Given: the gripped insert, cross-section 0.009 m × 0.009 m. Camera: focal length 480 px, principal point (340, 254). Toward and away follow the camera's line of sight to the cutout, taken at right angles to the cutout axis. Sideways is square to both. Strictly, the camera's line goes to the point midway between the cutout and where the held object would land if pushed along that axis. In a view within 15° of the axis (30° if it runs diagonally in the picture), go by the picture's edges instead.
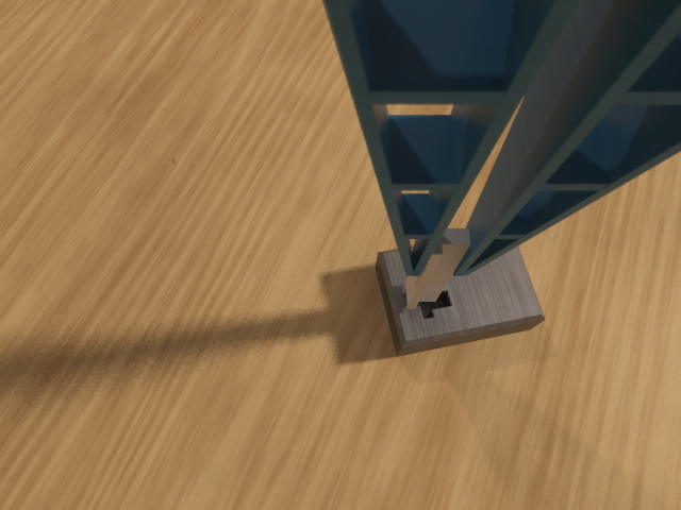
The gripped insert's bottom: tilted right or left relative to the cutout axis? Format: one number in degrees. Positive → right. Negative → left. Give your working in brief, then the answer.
Bottom at (420, 295)
30 mm back along its center line: (438, 259)
If it were straight, that would be at (438, 259)
The difference has a component of 0.0 px right
At about 3.94 px/mm, that's 0.0 / 3.94 = 0.0 mm
Its top leans asin(0.0 / 30) = 0° that way
Final answer: 0
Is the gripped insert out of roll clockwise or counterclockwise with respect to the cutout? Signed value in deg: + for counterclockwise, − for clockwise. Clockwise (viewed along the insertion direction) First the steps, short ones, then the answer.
Across its bottom, its midline runs from (406, 295) to (435, 295)
Matched to the cutout, that would run from (406, 298) to (434, 292)
So it's rolled about 11° clockwise
Final answer: -11
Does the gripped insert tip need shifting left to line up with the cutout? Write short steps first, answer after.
Bottom at (420, 295), cutout at (434, 300)
Gap along the axis ≈ 2.4 mm
Pushed straight in, it lands at (419, 297)
Its miss has a component of 14.6 px left
Scale that way ≈ 3.19 px/mm
Offset = 14.6 / 3.19 = 4.6 mm
Final answer: no
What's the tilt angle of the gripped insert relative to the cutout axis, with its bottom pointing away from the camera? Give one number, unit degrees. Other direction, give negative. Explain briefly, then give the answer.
Bottom at (420, 295)
30 mm back along its center line: (438, 259)
If it were straight, that would be at (438, 259)
The difference has a component of 0.0 px farther from the camera
At about 3.52 px/mm, that's 0.0 / 3.52 = 0.0 mm
Its top leans asin(0.0 / 30) = 0° that way
Final answer: 0
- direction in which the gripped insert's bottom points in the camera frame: [0.00, 0.39, 0.92]
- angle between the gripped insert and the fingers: 0°
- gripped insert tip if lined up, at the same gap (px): (435, 298)
